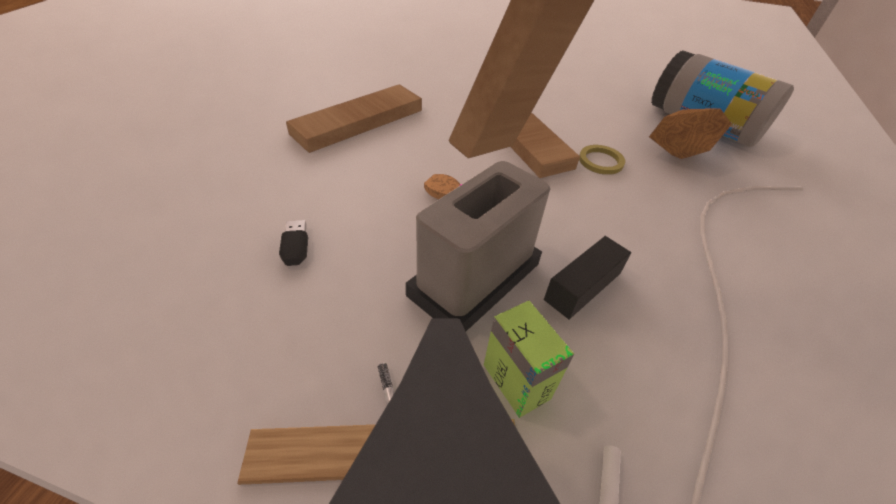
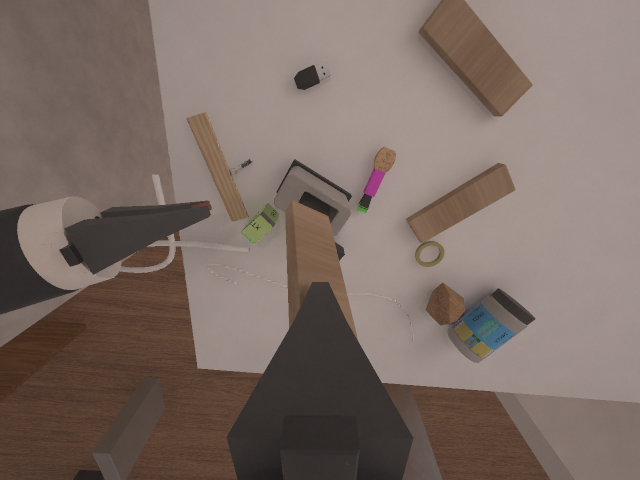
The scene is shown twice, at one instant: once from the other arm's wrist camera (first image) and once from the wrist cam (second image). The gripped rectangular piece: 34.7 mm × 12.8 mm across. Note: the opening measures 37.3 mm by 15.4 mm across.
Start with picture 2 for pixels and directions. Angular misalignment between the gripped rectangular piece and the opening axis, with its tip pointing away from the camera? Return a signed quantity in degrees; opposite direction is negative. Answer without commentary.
-17
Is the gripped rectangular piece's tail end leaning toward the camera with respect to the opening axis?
No
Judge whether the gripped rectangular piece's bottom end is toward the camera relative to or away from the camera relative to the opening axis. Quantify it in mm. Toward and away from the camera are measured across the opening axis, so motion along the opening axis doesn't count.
Toward, 4.9 mm
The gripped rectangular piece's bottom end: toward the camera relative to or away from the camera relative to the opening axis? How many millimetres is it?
Toward, 4.9 mm
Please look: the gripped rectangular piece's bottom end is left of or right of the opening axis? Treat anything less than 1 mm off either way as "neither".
Left
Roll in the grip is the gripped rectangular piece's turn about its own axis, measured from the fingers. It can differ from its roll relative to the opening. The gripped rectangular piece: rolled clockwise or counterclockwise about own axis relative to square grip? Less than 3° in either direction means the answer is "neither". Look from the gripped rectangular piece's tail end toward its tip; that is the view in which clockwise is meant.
Clockwise
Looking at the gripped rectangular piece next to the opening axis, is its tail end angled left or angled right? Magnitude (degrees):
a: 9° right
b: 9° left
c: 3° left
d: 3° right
a
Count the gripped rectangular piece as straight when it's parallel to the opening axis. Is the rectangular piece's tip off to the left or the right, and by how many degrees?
The left, 9°
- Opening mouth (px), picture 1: (488, 194)
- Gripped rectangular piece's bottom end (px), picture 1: (481, 145)
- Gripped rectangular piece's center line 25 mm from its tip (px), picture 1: (507, 93)
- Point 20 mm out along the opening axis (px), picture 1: (493, 160)
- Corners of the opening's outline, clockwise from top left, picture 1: (451, 203), (498, 172), (522, 185), (475, 218)
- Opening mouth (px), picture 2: (317, 207)
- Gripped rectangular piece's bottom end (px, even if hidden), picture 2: (307, 213)
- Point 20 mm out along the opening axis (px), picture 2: (317, 214)
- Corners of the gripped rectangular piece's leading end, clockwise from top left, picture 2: (292, 200), (327, 215), (320, 224), (286, 210)
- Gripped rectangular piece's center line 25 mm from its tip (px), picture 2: (310, 233)
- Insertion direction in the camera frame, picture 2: [0.00, -0.42, 0.91]
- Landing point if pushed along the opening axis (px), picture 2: (308, 202)
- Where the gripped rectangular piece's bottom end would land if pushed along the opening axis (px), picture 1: (474, 202)
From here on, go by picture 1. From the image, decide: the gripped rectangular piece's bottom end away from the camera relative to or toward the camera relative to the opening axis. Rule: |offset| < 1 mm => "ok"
Toward
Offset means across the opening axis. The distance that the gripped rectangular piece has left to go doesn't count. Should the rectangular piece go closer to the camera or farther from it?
Farther
